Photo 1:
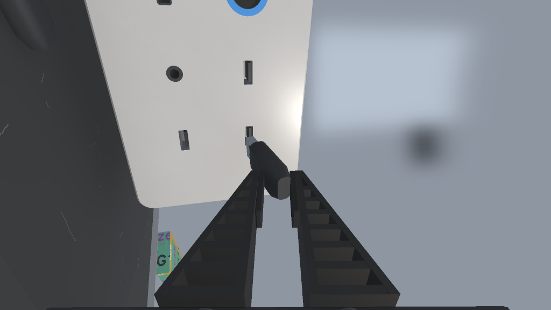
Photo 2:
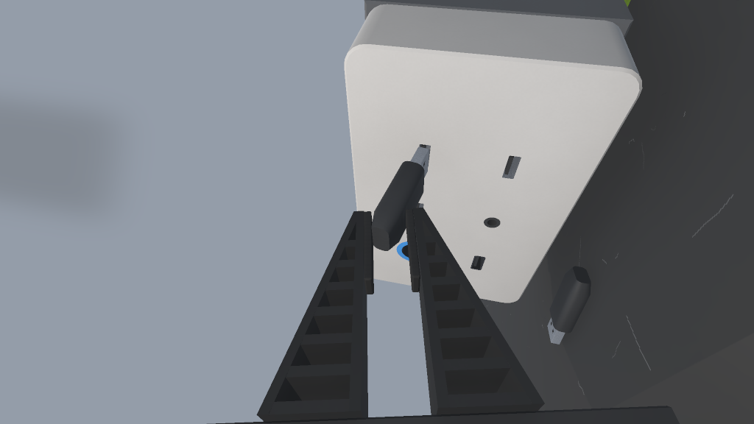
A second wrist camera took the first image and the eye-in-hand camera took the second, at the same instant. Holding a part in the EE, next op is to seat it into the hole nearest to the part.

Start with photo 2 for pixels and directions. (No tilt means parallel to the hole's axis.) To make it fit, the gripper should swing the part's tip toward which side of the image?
Left
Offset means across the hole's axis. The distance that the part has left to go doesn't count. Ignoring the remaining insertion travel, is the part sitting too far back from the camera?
No.
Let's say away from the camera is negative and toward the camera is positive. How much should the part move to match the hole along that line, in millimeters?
-4 mm
